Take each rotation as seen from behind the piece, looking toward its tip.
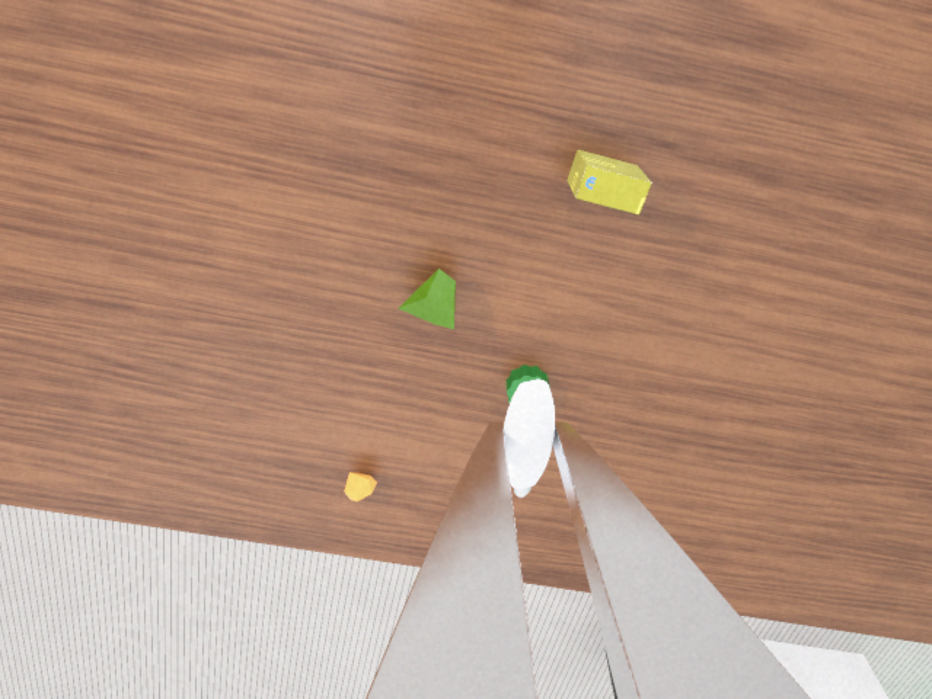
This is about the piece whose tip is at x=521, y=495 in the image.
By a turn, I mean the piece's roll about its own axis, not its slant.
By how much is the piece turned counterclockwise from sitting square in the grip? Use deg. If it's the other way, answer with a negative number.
17.2
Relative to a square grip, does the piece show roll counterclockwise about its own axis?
Yes
